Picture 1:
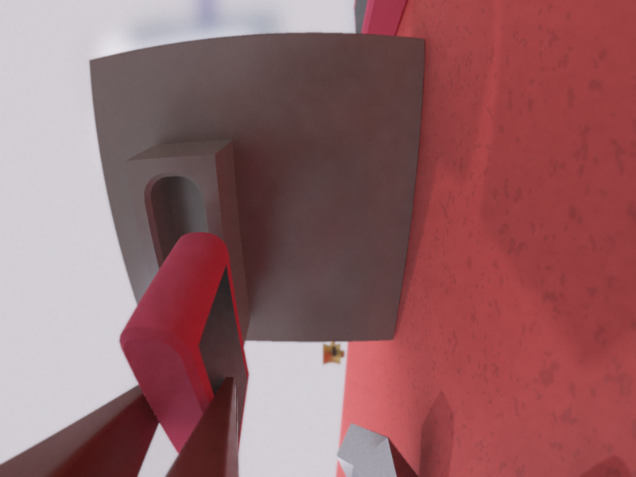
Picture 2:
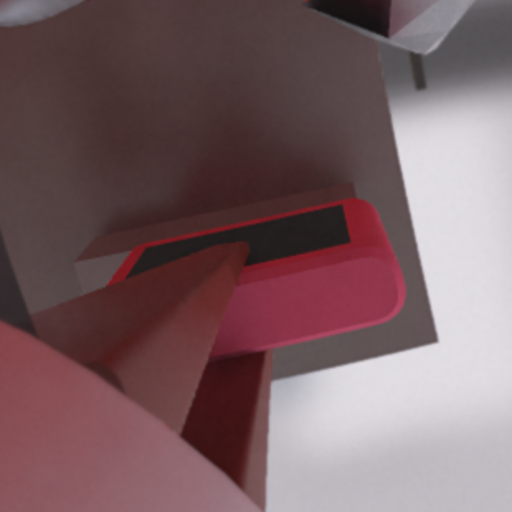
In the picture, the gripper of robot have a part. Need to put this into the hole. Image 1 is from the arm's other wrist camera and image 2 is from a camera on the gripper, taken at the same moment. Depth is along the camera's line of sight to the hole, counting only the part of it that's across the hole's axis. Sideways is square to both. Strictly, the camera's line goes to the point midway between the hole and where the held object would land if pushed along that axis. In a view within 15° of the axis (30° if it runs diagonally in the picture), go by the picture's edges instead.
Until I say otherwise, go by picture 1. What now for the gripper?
Shift the part 14 mm to the left and 4 mm nearer to the camera. Then guide it straight in.
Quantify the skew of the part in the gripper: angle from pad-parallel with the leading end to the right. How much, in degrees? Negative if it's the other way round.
-1.9
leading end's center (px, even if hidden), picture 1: (216, 318)
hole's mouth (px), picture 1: (186, 270)
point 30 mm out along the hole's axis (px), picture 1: (150, 334)
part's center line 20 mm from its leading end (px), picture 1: (201, 367)
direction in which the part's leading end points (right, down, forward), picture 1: [-0.03, -0.46, 0.89]
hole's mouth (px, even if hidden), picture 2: (225, 288)
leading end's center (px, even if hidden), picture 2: (252, 251)
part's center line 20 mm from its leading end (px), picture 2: (246, 282)
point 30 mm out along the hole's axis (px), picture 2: (211, 344)
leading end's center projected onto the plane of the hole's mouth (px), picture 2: (255, 237)
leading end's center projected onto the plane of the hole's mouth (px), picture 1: (223, 298)
